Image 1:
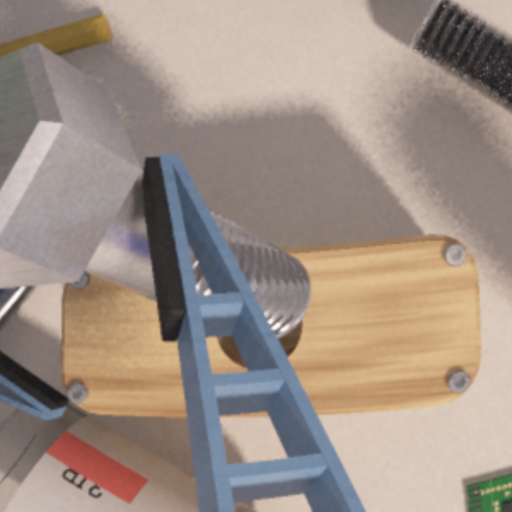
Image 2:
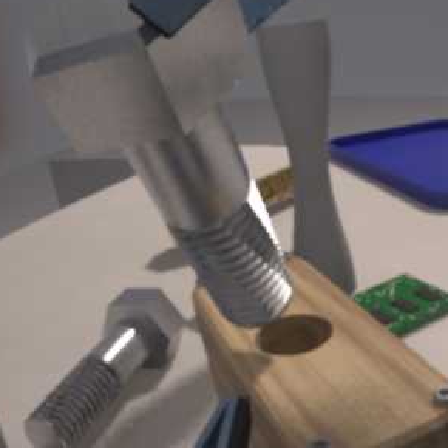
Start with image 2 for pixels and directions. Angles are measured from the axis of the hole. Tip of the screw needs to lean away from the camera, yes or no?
No
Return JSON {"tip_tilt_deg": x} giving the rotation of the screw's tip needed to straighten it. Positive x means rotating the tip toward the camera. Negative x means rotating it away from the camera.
{"tip_tilt_deg": 28.5}
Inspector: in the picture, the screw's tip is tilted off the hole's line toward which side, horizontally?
Right
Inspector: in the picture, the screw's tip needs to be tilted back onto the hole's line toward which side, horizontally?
Left
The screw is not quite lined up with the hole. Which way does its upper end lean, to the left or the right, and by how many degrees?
To the left, 8.7°
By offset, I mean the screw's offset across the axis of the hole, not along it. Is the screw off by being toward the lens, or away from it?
Away from the lens, 2.6 mm.
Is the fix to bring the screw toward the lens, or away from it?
Toward the lens, 2.6 mm.
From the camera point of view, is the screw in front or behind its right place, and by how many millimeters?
Behind, 2.6 mm
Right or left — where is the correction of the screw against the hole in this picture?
Right
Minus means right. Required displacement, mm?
-7.6 mm
